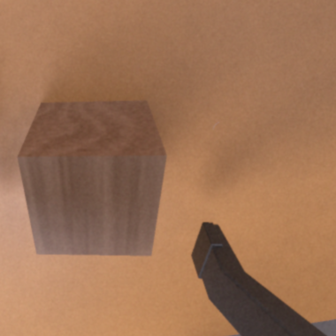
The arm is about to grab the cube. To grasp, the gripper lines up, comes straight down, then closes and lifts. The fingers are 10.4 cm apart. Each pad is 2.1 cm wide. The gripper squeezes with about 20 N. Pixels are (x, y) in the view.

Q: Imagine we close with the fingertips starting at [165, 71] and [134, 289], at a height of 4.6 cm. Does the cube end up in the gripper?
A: Yes.
